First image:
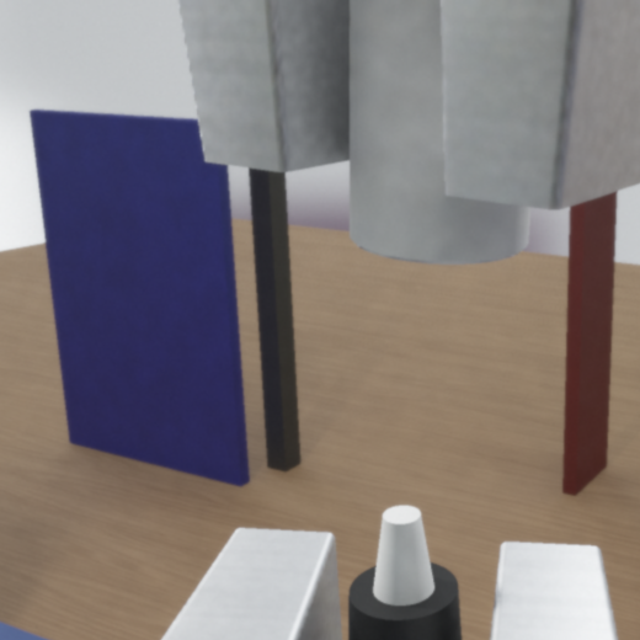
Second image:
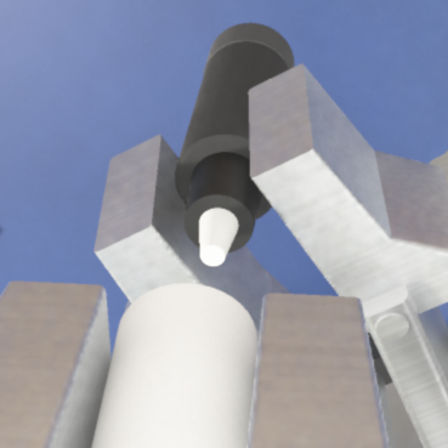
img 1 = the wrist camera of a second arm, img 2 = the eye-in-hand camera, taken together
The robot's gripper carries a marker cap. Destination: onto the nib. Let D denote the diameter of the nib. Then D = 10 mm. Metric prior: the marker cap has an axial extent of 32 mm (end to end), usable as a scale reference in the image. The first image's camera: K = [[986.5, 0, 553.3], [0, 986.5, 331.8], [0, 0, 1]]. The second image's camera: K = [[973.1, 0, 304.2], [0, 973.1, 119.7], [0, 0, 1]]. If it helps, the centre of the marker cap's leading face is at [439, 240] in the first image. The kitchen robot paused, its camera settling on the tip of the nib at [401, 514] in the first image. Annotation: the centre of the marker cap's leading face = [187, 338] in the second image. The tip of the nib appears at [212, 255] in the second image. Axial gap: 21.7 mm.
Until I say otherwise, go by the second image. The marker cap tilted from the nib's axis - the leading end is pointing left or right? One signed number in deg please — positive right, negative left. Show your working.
Leading end at [187, 338]
10 mm back along its center line: [178, 410]
If it were straight, that would be at [172, 410]
The difference has a component of 6.1 px right
At about 11.03 px/mm, that's 6.1 / 11.03 = 0.6 mm
Its rear end leans asin(0.6 / 10) = 3° that way, so its leading end points left
So: -3

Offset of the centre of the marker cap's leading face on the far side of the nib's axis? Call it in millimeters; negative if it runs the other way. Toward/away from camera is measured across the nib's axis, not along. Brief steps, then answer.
The second image: leading end at [187, 338], nib at [212, 255]
The first image: leading end at [439, 240], nib at [401, 514]
Let g be the gap along the axis, d the offset away from the second image's camera, and s the offset to the right in the second image
s ≈ -0.8 mm
In the second image it looks 8.4 mm out along the axis: 0.59 g + 0.81 d = 8.4
In the first image it looks 21.0 mm out along the axis: 0.88 g - 0.3 d - 0.37 s = 21.0
Solving: g = 21.7 mm, d = -5.4 mm
So: -5.4
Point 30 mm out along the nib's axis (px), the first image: [390, 140]
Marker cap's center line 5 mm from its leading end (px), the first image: [441, 177]
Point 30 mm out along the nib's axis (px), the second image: [175, 439]
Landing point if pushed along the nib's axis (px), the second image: [213, 219]
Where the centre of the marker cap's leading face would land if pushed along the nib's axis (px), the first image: [443, 489]
